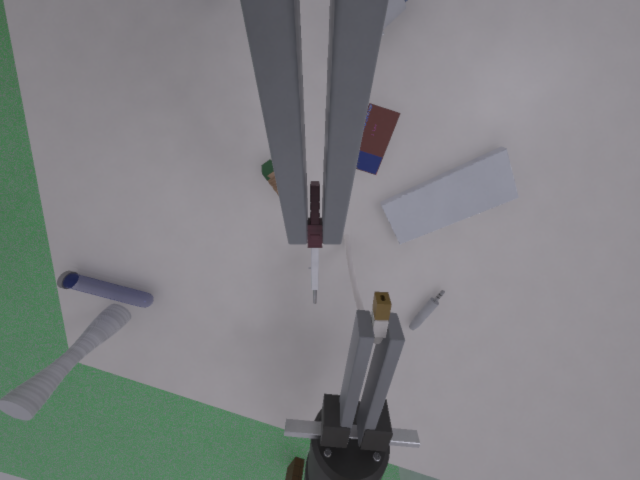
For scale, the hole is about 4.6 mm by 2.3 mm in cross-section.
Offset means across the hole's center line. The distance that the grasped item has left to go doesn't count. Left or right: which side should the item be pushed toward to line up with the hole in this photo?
right

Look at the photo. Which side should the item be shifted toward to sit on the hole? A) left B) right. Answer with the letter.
B

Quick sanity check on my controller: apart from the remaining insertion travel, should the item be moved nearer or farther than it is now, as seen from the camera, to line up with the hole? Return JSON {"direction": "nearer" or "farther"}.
{"direction": "farther"}

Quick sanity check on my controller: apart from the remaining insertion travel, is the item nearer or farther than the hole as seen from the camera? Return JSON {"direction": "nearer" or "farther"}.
{"direction": "nearer"}
